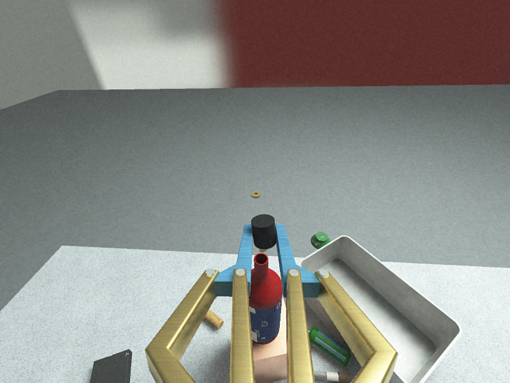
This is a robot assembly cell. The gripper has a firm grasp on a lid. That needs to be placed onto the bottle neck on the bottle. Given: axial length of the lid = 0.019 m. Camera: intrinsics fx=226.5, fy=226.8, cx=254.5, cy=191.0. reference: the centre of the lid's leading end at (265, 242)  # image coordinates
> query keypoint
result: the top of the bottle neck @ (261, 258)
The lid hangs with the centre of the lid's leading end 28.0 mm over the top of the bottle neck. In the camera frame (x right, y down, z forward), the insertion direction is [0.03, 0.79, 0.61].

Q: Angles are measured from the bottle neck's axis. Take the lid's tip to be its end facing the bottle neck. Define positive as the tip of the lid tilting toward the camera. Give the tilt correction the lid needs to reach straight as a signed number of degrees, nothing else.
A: -12

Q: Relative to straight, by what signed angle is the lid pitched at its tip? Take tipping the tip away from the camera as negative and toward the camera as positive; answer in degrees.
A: +12°

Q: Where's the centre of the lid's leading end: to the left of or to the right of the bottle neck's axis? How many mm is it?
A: right, 3.3 mm

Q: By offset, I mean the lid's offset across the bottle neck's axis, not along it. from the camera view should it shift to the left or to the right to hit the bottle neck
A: to the left

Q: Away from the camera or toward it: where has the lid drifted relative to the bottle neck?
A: Toward it

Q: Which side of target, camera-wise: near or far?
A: Near.

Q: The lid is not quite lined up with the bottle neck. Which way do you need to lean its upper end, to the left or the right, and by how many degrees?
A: To the right, 4°

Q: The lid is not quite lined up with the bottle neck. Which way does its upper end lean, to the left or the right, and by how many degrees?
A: To the left, 4°
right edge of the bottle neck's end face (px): (268, 258)
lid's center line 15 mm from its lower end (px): (263, 224)
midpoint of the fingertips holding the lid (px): (264, 229)
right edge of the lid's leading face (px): (276, 241)
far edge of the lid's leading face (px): (265, 235)
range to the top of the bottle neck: 19.4 cm
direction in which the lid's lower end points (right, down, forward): [0.11, 0.89, 0.44]
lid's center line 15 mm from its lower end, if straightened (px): (264, 227)
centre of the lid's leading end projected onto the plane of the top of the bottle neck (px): (265, 264)
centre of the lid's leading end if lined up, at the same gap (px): (260, 235)
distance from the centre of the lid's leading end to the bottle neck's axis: 6.7 mm
